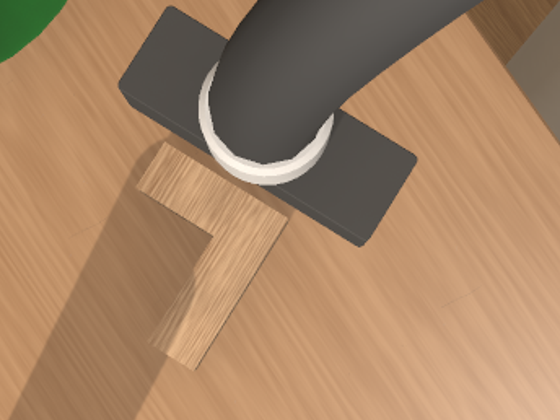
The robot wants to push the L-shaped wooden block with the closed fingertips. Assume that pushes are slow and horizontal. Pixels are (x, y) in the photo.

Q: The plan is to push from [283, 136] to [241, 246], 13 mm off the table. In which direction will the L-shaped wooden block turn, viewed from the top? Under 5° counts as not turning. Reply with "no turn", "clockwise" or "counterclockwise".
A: clockwise
